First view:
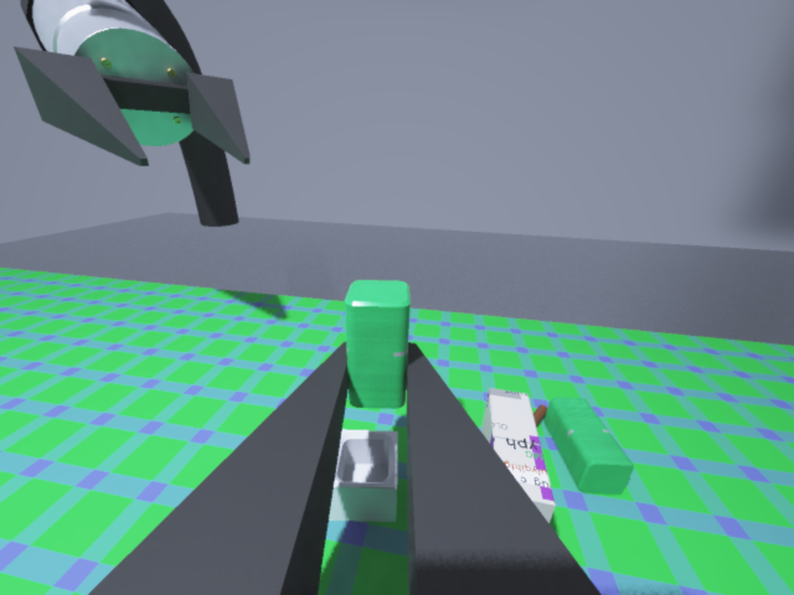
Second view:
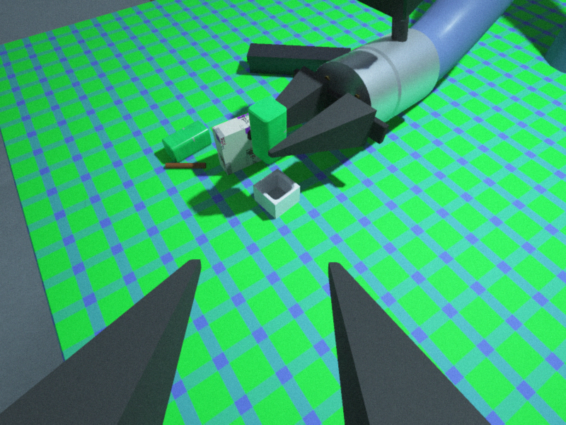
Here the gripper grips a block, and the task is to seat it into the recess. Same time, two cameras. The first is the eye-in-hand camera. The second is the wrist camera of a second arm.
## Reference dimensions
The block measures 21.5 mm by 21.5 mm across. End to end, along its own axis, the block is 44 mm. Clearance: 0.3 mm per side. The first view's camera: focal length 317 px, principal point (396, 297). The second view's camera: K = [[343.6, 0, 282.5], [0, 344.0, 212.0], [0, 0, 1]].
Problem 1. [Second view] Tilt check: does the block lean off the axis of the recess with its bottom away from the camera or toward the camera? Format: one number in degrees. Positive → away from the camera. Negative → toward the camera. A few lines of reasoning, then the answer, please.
If it were straight, the block would be seen about 45° from end-on
It's seen about 45° from end-on
Its back end leans 45 - 45 = 0°
Answer: 0
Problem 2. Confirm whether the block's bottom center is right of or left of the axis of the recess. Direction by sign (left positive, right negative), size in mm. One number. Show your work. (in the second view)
Bottom at (269, 152), recess at (276, 185)
Gap along the axis ≈ 36.9 mm
Pushed straight in, it lands at (271, 181)
Its miss has a component of 4.4 px left
Scale that way ≈ 1.12 px/mm
Offset = 4.4 / 1.12 = 3.9 mm
Answer: 3.9
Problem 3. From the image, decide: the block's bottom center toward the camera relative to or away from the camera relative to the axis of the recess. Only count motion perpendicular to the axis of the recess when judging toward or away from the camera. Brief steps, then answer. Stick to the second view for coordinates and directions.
The second view: bottom at (269, 152), recess at (276, 185)
The first view: bottom at (378, 390), recess at (364, 455)
Let g be the gap along the axis, d the offset away from the second view's camera, and s the offset to the right in the second view
s ≈ -3.9 mm
In the second view it looks 26.9 mm out along the axis: 0.63 g + 0.78 d + 0.01 s = 26.9
In the first view it looks 23.1 mm out along the axis: 0.64 g - 0.55 d - 0.53 s = 23.1
Solving: g = 36.9 mm, d = 4.7 mm
Answer: away
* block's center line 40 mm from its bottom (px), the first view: (378, 300)
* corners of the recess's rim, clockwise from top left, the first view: (343, 435), (389, 436), (388, 479), (335, 478)
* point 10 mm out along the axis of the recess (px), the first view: (364, 439)
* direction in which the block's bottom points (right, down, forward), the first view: [-0.03, 0.91, 0.40]
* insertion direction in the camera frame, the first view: [-0.03, 0.91, 0.40]
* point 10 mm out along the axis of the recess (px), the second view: (276, 178)
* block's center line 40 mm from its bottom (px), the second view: (267, 112)
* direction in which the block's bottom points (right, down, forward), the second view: [0.01, 0.57, 0.82]
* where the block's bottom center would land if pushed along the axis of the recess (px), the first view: (377, 456)
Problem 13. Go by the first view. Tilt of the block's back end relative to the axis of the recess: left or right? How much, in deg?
0 degrees
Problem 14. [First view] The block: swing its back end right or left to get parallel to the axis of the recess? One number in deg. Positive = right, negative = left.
0
